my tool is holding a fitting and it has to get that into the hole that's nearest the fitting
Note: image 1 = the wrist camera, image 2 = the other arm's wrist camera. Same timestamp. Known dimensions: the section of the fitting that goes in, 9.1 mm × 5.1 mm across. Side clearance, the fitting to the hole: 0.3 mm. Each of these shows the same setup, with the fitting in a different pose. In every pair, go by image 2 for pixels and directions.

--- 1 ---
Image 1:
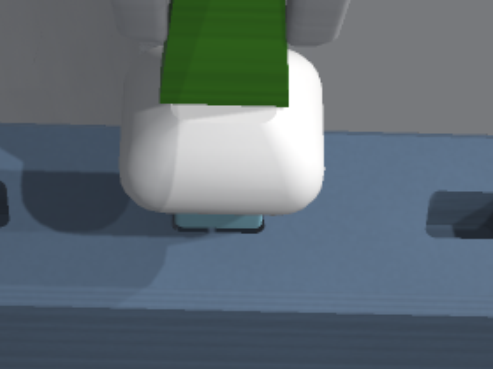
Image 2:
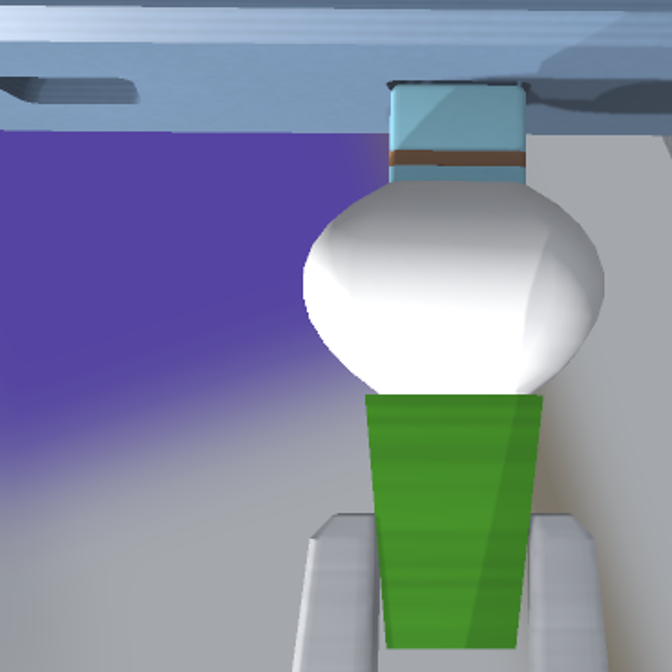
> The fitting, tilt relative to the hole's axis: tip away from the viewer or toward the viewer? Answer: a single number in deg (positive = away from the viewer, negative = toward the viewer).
0

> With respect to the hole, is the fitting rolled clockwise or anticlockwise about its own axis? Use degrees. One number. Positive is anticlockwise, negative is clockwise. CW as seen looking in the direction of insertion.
0

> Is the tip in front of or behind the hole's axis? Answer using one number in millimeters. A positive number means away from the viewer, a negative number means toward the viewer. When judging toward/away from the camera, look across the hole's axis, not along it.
0.0

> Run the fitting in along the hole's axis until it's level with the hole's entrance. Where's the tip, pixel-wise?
[459, 94]

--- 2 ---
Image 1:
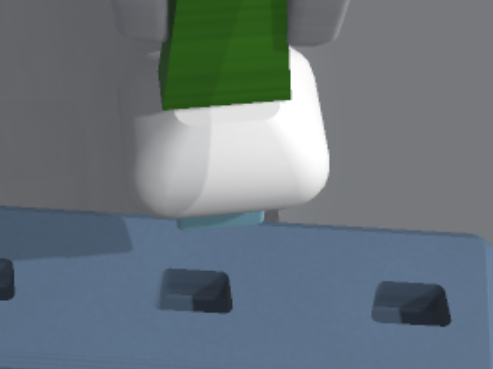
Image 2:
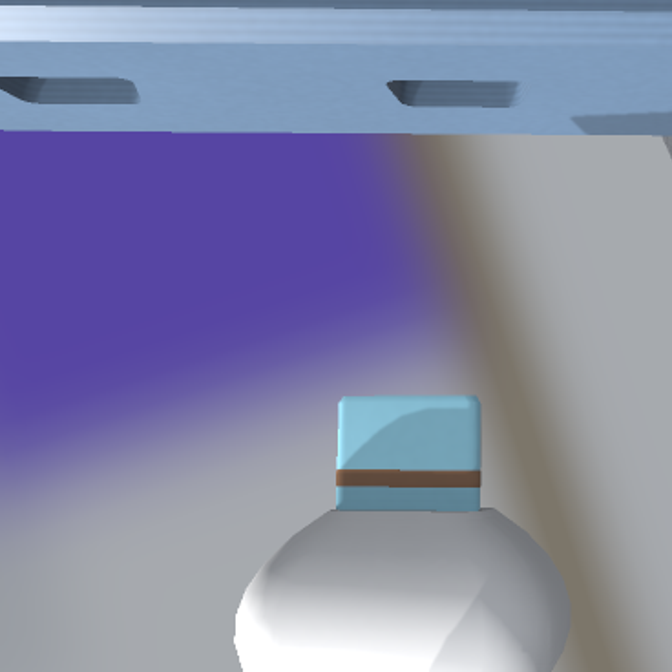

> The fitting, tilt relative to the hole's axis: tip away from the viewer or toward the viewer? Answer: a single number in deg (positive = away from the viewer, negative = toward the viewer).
0

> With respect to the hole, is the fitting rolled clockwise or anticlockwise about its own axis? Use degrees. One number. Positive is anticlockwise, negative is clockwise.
10

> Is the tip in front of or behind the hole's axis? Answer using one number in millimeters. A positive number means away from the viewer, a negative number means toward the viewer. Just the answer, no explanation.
-0.7

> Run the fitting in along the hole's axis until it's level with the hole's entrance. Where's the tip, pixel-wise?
[422, 90]

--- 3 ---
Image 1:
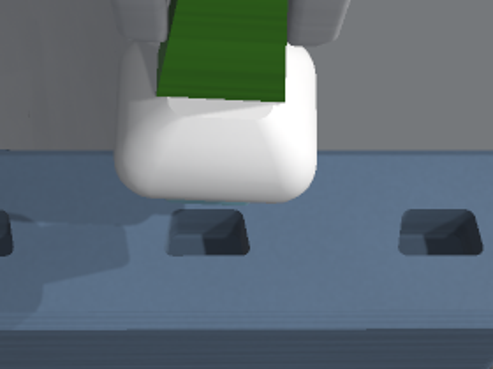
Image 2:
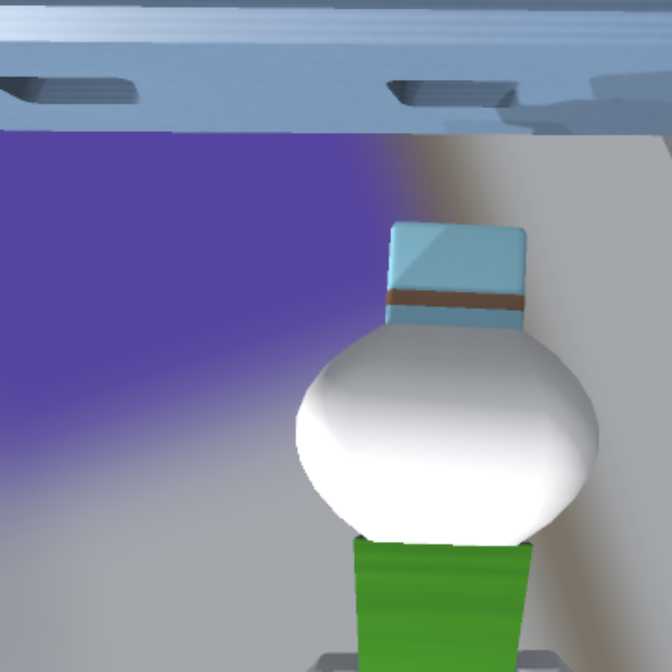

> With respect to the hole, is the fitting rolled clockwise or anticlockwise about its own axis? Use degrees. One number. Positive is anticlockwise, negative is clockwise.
-2

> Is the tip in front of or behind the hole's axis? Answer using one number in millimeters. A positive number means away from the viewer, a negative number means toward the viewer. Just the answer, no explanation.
1.4

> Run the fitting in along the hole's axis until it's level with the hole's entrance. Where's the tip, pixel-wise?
[461, 100]

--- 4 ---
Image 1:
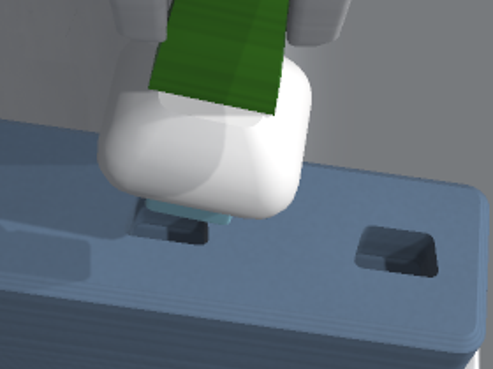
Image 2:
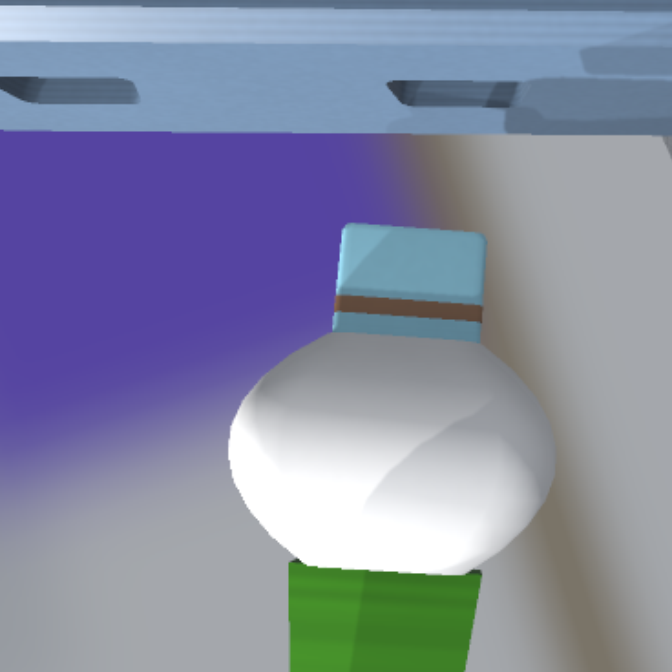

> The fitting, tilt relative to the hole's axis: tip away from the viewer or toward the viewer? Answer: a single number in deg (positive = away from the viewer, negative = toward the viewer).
1

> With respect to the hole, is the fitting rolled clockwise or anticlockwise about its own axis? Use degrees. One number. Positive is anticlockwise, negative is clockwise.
-2

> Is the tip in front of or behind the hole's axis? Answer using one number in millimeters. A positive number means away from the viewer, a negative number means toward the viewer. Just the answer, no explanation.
-3.1

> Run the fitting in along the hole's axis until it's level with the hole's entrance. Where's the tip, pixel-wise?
[420, 78]

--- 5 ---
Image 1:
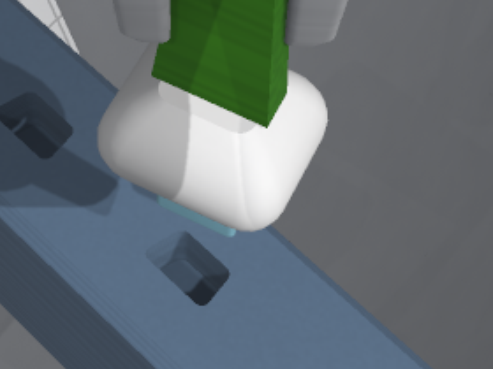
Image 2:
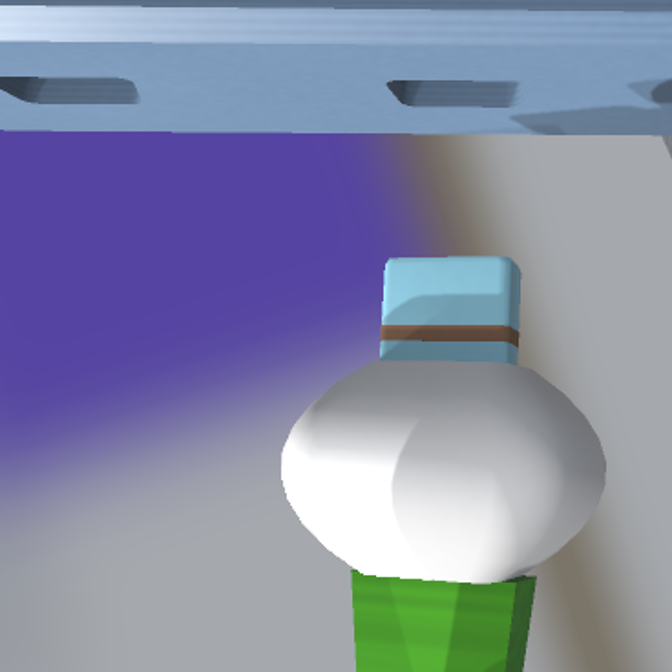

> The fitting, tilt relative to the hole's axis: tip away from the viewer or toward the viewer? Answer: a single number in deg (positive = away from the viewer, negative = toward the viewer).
-1

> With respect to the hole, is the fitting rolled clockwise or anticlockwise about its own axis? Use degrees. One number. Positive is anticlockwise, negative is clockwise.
20

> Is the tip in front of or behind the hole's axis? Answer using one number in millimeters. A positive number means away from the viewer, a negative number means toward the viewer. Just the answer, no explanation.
1.7

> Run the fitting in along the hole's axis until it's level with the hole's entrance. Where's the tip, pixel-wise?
[460, 102]
